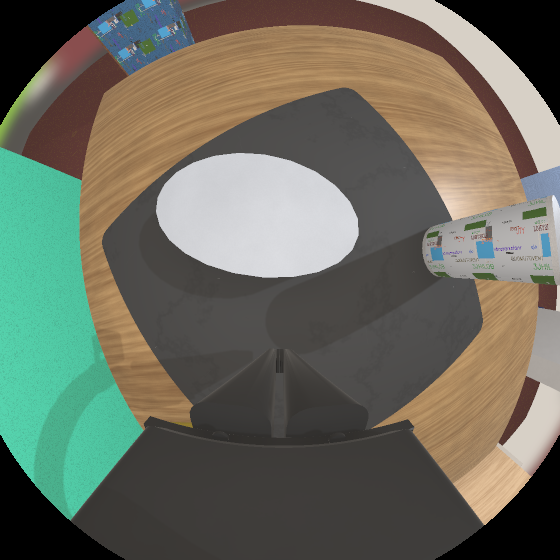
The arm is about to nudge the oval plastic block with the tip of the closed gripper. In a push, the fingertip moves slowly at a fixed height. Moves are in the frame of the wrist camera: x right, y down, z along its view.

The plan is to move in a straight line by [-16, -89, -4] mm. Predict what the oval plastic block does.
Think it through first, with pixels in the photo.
The push goes from [279, 354] to [255, 226].
In the photo, it goes mostly up.
The center of mass is at [253, 217].
The push's line passes through the center of mass.
Pushing up, through the center of mass, slides it with almost no turn.
Answer: It slides along with almost no turn.
